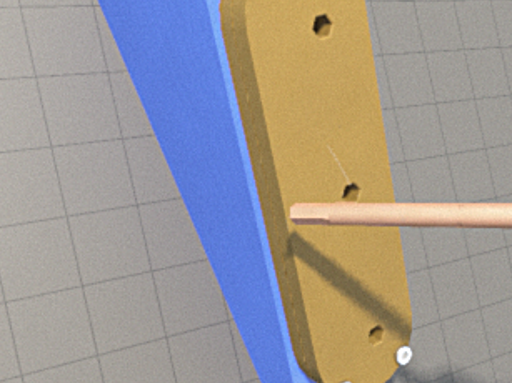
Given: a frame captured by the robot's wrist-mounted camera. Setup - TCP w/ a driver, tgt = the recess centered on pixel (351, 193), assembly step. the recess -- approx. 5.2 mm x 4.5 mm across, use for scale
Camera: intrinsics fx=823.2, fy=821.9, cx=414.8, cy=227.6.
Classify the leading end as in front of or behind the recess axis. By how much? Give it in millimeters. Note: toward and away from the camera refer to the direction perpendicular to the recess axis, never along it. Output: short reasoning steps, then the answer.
Leading end at [295, 213], recess at [351, 193]
Gap along the axis ≈ 9.6 mm
Pushed straight in, it lands at [269, 204]
Its miss has a component of 74.8 px toward the viewer
Scale that way ≈ 3.62 px/mm
Offset = 74.8 / 3.62 = 20.7 mm
Final answer: 20.7 mm in front

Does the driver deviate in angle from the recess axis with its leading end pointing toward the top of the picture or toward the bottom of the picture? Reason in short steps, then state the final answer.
Leading end at [295, 213]
30 mm back along its center line: [423, 214]
If it were straight, that would be at [391, 249]
The difference has a component of 42.4 px toward the top of the picture
At about 5.51 px/mm, that's 42.4 / 5.51 = 7.7 mm
Its rear end leans asin(7.7 / 30) = 15° that way, so its leading end points toward the bottom of the picture
Final answer: down

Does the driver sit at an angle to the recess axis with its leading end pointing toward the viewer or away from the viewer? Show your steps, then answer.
If it were straight, the driver would be seen about 37° from end-on
It's seen about 51° from end-on
Its rear end leans 51 - 37 = 14° away from the viewer, so its leading end points toward the viewer
Final answer: toward

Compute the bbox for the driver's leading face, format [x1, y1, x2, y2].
[288, 203, 301, 224]

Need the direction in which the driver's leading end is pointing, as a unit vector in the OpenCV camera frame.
[-0.86, -0.02, 0.50]

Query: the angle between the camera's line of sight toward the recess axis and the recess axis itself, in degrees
40
